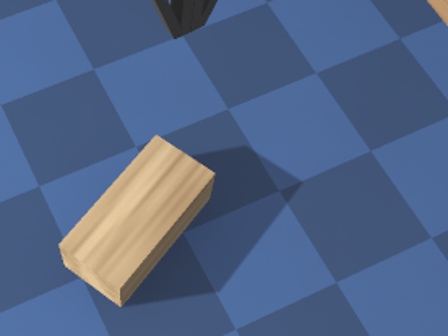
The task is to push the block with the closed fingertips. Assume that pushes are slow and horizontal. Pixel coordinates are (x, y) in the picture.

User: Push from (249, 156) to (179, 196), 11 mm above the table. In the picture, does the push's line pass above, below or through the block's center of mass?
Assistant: Through it

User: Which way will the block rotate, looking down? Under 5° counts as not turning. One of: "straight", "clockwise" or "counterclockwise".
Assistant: straight
